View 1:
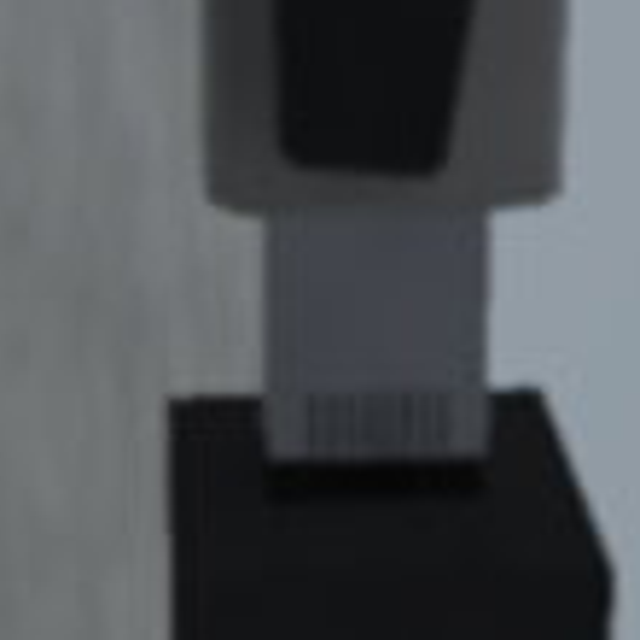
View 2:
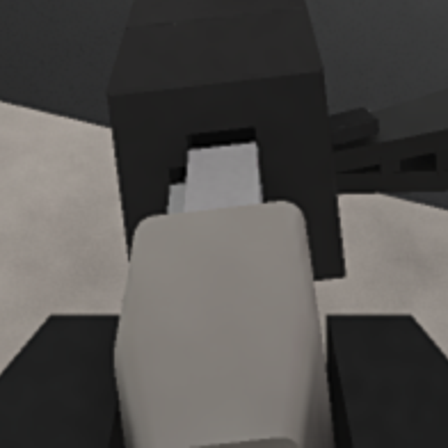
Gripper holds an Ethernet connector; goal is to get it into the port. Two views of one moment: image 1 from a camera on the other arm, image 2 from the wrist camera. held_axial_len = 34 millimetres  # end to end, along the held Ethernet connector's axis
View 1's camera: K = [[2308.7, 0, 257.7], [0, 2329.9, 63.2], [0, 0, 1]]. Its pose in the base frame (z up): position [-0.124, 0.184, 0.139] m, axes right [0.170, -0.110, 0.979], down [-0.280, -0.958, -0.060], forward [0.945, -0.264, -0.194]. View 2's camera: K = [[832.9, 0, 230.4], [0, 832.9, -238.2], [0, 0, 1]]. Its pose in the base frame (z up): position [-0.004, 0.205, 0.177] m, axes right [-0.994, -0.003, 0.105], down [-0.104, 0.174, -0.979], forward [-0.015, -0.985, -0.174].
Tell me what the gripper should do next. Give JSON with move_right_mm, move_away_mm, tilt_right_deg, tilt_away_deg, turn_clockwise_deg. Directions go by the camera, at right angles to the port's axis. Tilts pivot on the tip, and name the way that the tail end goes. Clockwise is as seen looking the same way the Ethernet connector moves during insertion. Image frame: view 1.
{"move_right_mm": 0.0, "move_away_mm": 0.2, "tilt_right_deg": 0, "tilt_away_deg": 0, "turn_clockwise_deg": 0}
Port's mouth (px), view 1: [373, 471]
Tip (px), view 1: [372, 433]
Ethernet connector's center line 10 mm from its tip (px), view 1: [373, 261]
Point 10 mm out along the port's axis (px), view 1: [374, 301]
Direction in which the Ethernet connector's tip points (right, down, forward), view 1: [0.01, 0.96, 0.28]
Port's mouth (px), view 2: [227, 187]
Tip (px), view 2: [229, 201]
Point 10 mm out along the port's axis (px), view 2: [228, 252]
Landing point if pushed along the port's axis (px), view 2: [229, 187]
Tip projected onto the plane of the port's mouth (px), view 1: [372, 472]
